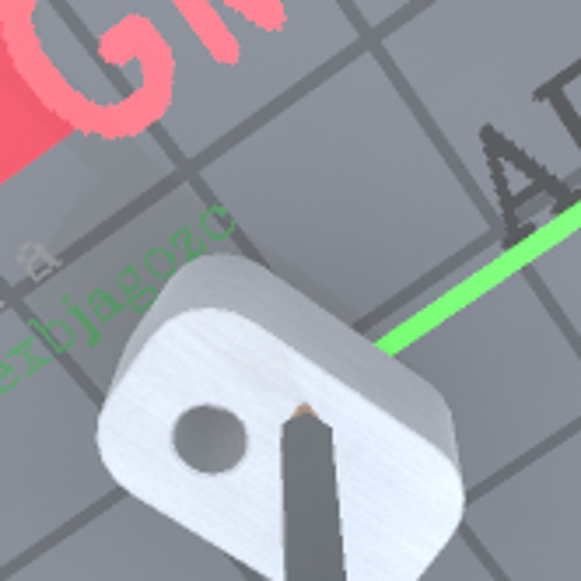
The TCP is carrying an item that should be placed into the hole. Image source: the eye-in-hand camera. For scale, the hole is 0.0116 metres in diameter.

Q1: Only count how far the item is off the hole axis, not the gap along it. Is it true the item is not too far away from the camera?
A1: Yes

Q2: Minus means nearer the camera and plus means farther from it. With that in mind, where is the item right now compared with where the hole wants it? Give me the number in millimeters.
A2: -9 mm

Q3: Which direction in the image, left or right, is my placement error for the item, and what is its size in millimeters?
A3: Right, 14 mm

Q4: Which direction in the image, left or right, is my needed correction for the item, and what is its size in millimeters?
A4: Left, 14 mm

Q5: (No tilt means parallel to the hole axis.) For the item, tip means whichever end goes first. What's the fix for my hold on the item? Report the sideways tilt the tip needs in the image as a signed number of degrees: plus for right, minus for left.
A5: 3°
